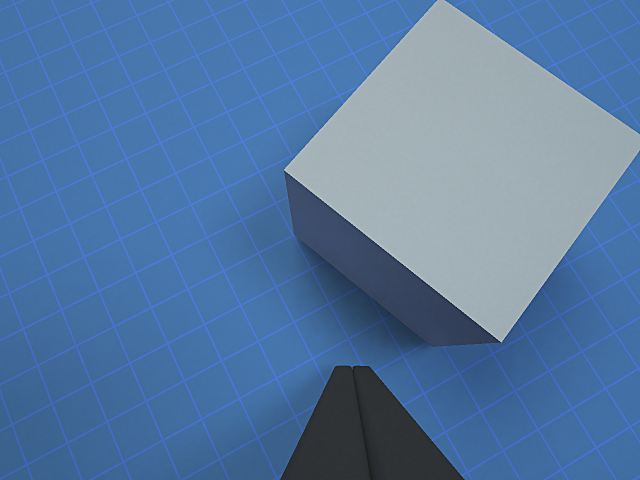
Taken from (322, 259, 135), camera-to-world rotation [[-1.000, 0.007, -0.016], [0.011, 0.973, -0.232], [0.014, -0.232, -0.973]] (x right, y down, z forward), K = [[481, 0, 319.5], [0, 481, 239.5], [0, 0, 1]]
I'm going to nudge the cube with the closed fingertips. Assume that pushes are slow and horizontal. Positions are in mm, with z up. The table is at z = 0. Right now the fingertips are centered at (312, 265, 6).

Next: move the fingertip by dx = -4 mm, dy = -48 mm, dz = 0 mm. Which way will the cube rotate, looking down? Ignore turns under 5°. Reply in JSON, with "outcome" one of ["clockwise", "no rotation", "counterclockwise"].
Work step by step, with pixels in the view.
The push goes from (351, 376) to (361, 197).
In the view, it goes mostly up.
The center of mass is at (435, 196). Projected to the push's height, it's at (418, 218).
The push's line passes left of the center of mass.
Pushing up, left of the center of mass, turns it clockwise.
Answer: {"outcome": "clockwise"}
